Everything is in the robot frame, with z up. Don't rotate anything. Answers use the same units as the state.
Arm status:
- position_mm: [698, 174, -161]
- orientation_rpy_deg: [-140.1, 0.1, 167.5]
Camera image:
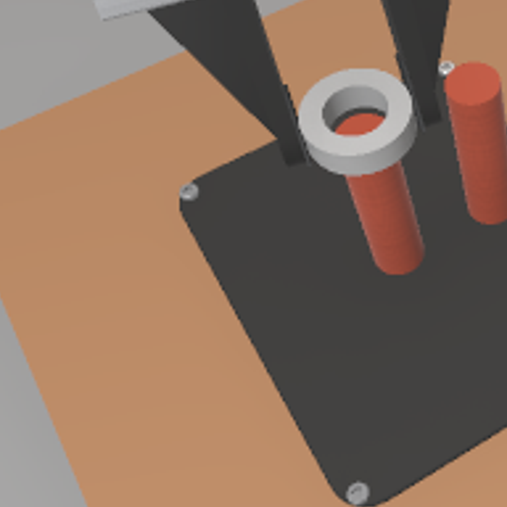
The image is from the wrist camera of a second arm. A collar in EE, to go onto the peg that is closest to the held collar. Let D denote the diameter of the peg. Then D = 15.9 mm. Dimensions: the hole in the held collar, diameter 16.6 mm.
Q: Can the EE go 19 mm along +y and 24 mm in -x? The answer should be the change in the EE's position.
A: [-24, 19, 0]
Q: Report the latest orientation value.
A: [-140.1, 0.1, 167.5]
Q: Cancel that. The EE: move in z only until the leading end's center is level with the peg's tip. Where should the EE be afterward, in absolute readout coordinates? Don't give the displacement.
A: [698, 174, -172]
